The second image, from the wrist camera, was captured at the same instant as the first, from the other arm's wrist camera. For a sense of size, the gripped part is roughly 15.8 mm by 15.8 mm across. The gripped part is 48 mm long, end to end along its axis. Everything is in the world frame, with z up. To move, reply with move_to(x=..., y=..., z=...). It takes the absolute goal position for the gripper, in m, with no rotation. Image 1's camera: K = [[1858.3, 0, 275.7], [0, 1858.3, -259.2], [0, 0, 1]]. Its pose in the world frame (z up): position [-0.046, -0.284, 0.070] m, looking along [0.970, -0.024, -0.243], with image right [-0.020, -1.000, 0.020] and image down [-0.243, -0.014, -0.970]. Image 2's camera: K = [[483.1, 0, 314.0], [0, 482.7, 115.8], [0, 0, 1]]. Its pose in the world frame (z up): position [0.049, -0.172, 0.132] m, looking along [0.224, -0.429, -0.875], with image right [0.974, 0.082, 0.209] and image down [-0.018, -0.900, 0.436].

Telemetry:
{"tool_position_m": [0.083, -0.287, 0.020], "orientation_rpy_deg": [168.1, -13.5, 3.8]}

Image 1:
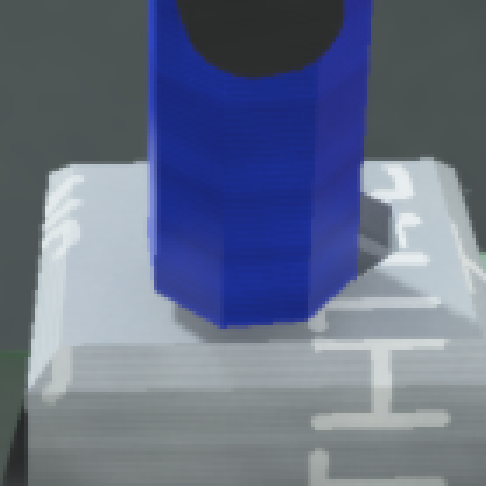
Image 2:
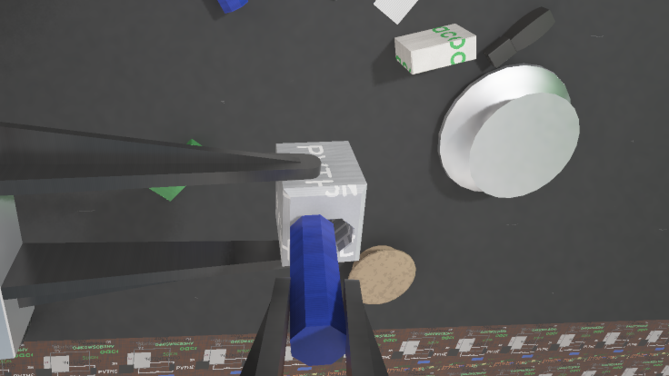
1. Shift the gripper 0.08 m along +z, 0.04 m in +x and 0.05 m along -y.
move_to(x=0.123, y=-0.337, z=0.100)

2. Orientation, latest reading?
[168.1, -13.5, 3.8]

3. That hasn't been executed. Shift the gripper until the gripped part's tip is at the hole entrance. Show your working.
Now at [0.083, -0.287, 0.020]
Move by [0.008, -0.004, -0.002]
x: 0.083 + 0.008 = 0.091
y: -0.287 - 0.004 = -0.291
z: 0.020 - 0.002 = 0.018
Answer: move_to(x=0.091, y=-0.291, z=0.018)
